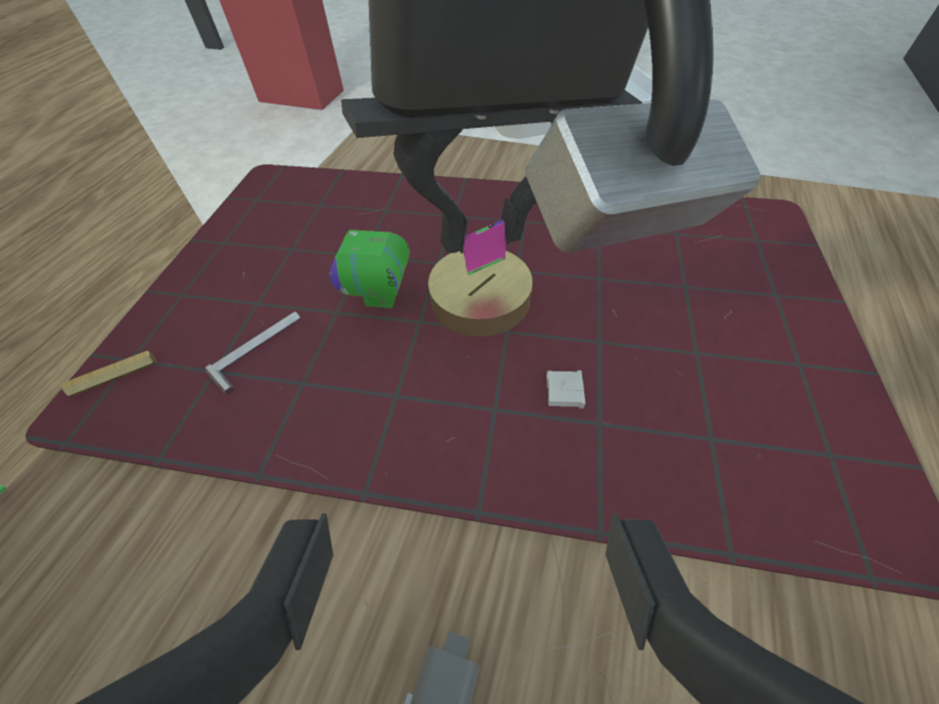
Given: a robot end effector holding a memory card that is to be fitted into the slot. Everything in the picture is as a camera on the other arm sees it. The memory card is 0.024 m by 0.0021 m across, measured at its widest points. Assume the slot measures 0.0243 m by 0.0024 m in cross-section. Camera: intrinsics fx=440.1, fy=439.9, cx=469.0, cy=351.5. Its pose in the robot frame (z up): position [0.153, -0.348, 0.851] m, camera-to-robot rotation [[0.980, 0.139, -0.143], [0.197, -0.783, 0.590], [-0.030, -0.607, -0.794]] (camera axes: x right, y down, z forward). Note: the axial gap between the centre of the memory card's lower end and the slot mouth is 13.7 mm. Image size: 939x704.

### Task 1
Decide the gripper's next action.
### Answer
Swing the memory card's back end 4 degrees to the right and 13 degrees further from the camera, pivoting on its bottom. Turn it 25 degrees anticlockwise, as seen from its back end. Shift the memory card 2.5 mm to the left and 1.0 mm nearer to the camera. Then guide it straight in.

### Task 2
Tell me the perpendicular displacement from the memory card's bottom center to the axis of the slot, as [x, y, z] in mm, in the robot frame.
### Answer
[-2.3, -1.5, 0.0]

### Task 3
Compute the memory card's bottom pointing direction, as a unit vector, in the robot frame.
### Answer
[0.02, 0.24, -0.97]

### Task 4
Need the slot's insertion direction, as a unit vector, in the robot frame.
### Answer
[0.00, 0.00, -1.00]

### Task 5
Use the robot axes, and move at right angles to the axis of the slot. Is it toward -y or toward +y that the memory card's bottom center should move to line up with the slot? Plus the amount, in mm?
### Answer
1.5 mm -y

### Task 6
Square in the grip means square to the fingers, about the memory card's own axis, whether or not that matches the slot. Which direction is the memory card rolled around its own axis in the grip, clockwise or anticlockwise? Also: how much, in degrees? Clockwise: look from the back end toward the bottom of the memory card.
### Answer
1 degree anticlockwise

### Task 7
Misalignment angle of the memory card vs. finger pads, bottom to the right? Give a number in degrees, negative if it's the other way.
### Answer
18
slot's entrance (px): x=482, y=284
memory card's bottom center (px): x=486, y=266
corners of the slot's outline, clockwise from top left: x=467, y=294, x=493, y=273, x=496, y=274, x=470, y=296
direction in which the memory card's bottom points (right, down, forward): [0.10, 0.40, 0.91]
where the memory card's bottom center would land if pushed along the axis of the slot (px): x=486, y=283
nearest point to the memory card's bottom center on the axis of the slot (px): x=482, y=267
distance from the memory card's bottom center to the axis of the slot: 2.7 mm
